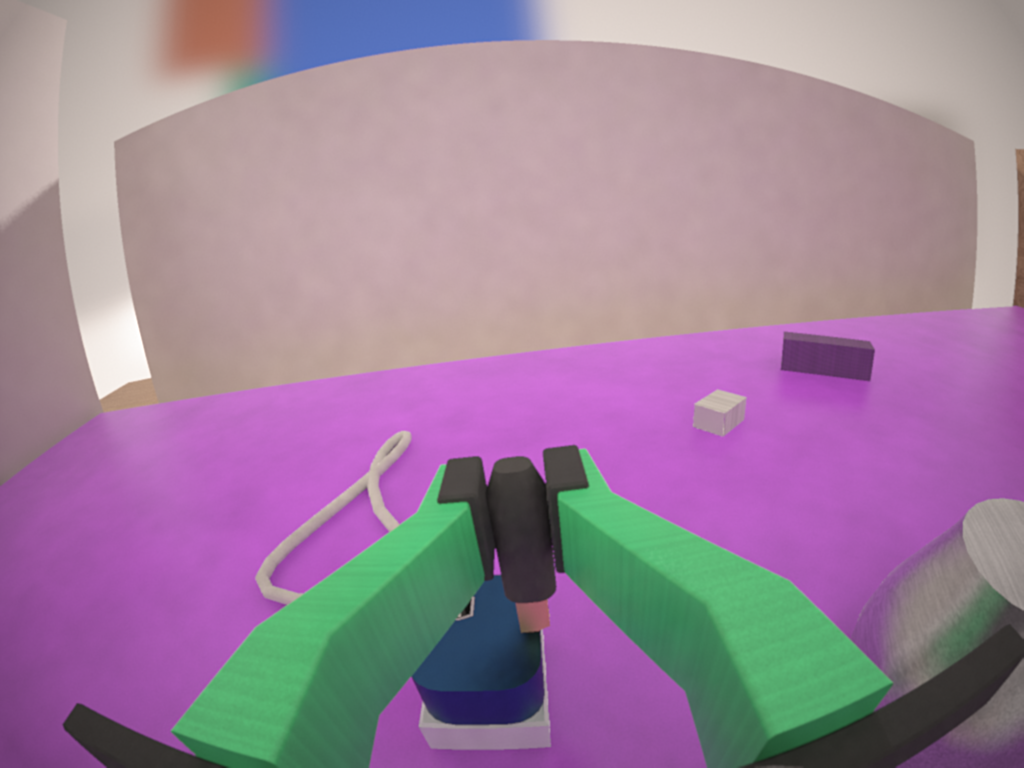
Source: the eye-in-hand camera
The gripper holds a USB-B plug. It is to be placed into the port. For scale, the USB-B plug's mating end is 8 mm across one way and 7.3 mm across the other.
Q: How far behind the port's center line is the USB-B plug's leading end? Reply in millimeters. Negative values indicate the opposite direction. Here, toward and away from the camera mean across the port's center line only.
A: -11.4

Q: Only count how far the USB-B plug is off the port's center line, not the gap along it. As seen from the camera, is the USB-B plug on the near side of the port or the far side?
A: near

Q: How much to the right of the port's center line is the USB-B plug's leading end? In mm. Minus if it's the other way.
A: 19.7

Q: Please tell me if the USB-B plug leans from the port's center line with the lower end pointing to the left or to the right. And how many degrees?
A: 1.7° right

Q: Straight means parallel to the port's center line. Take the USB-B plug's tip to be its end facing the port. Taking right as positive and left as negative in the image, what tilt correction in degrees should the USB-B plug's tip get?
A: -1.7°
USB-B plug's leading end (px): (535, 620)
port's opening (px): (456, 606)
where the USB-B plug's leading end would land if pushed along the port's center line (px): (535, 625)
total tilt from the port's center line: 2.2°
